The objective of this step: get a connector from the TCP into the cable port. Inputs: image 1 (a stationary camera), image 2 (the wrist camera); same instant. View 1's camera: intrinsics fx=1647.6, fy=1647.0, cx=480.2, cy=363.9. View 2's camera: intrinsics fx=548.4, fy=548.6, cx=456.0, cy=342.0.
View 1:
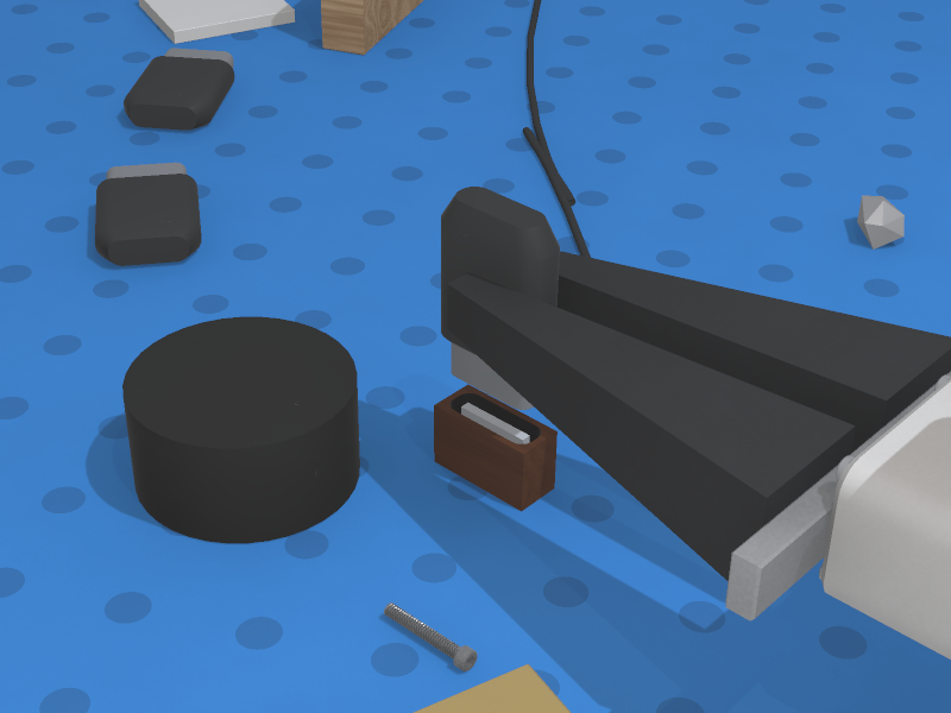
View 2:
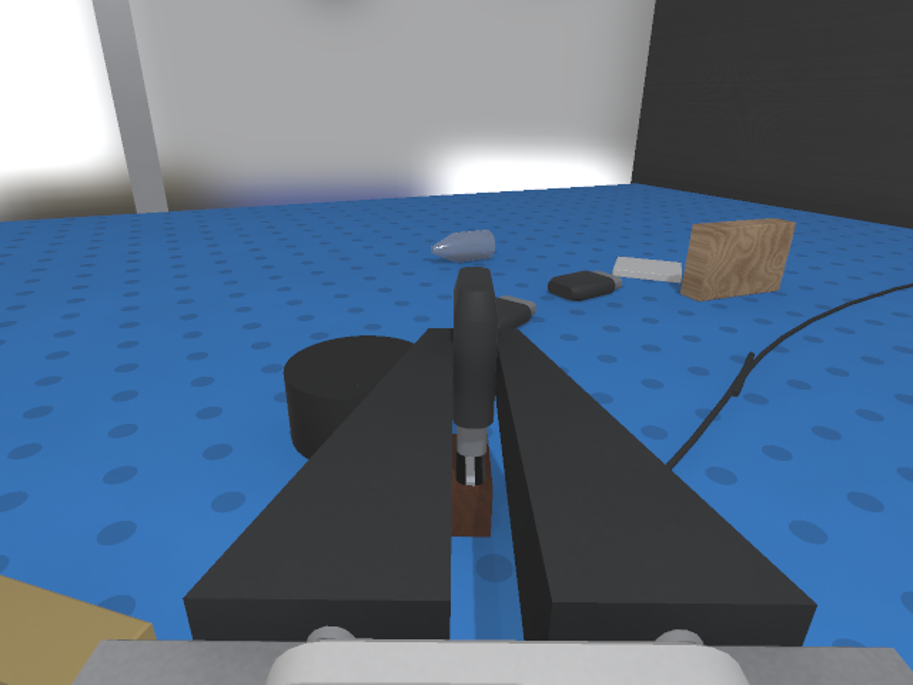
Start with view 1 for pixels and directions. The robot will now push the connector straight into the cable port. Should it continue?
Yes. It's lined up and straight, so guide it straight in.
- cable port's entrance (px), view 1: (495, 418)
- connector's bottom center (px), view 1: (495, 385)
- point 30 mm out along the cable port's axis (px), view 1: (497, 306)
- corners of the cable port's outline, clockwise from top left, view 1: (444, 405), (468, 390), (546, 431), (522, 447)
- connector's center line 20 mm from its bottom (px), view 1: (497, 310)
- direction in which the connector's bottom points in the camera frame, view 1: [-0.01, 0.83, 0.56]
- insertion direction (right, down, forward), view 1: [-0.01, 0.83, 0.56]
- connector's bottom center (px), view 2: (470, 432)
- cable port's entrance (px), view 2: (470, 459)
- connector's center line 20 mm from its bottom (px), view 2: (472, 369)
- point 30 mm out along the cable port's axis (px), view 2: (473, 366)
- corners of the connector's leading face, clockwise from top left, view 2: (456, 411), (483, 411), (487, 457), (457, 457)
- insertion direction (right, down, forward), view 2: [-0.02, 0.92, 0.39]
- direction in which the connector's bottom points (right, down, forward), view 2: [-0.02, 0.92, 0.39]
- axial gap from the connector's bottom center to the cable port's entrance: 9.0 mm
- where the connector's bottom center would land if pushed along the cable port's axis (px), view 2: (470, 459)
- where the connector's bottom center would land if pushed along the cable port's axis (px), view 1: (495, 418)
